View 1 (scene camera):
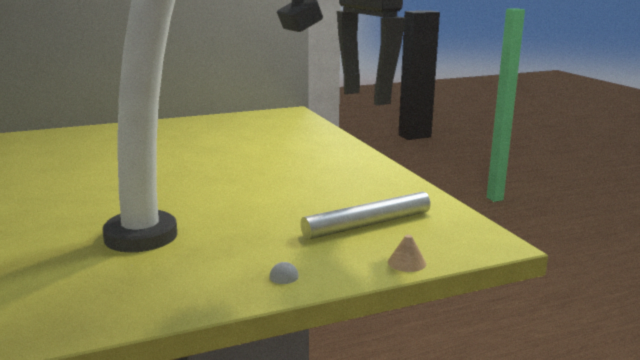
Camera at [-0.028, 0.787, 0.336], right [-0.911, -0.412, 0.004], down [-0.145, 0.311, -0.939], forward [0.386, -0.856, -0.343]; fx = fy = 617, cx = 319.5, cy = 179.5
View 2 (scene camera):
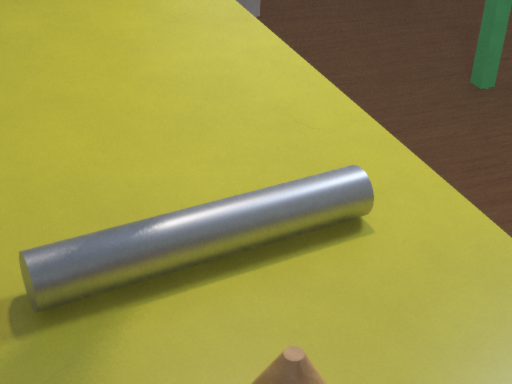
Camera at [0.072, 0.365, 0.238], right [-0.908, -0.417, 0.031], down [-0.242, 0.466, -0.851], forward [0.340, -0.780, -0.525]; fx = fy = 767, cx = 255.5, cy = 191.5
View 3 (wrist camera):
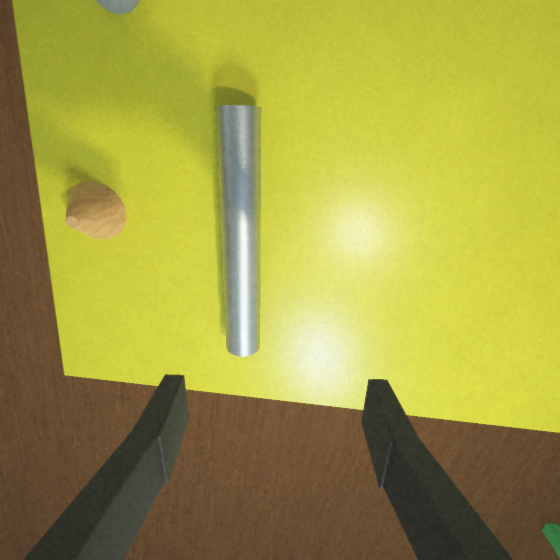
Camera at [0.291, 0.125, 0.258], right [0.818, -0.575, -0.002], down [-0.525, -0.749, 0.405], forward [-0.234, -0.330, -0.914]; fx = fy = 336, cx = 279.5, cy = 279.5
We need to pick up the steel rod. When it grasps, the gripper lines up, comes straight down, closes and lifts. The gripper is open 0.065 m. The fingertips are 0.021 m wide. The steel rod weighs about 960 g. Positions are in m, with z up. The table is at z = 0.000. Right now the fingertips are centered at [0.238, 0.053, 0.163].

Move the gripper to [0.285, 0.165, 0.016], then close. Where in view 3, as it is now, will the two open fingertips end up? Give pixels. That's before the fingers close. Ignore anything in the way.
[184, 78] and [288, 81]

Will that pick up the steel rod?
No.

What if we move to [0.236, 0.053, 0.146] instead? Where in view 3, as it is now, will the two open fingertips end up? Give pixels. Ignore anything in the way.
[192, 370] and [350, 374]

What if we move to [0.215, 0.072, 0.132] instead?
[135, 343] and [281, 346]

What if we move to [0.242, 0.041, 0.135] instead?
[227, 364] and [370, 368]

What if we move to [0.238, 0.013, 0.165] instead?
[252, 465] and [415, 469]

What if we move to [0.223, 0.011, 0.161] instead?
[226, 473] and [380, 477]

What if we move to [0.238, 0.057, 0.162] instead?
[180, 388] and [358, 392]

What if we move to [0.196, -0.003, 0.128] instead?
[213, 450] and [332, 453]
